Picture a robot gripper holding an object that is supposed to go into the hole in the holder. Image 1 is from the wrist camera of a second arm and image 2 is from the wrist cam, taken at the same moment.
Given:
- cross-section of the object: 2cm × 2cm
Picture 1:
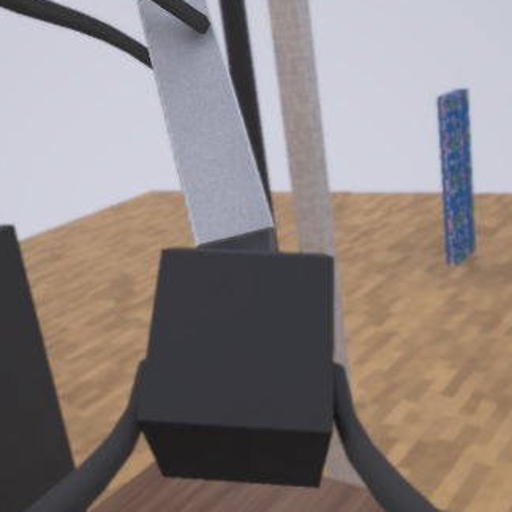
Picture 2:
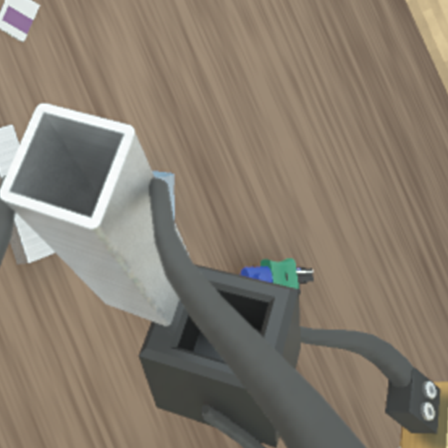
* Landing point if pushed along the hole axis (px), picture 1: (232, 324)
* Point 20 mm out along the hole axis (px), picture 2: (216, 284)

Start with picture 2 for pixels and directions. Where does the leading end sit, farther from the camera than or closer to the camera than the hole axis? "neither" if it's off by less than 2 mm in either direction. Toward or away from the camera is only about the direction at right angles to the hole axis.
Farther

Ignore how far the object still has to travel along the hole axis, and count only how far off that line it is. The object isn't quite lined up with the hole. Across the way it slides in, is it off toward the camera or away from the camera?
away
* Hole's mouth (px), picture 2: (223, 322)
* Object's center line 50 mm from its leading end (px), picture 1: (197, 100)
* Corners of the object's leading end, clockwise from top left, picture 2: (126, 236), (192, 257), (169, 327), (102, 302)
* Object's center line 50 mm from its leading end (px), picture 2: (109, 225)
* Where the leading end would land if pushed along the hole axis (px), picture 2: (158, 316)
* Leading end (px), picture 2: (147, 280)

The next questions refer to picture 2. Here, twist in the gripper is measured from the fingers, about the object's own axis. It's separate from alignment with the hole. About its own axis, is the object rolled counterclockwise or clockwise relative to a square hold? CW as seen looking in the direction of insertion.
Clockwise

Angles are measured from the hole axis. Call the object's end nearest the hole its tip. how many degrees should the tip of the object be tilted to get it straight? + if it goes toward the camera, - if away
+18°

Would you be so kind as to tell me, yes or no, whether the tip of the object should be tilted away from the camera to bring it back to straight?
No
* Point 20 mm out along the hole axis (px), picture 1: (252, 212)
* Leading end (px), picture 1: (238, 253)

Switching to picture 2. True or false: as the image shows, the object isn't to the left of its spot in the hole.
False

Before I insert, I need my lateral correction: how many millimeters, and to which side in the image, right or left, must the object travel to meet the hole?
18 mm, right
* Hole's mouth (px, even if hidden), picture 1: (246, 287)
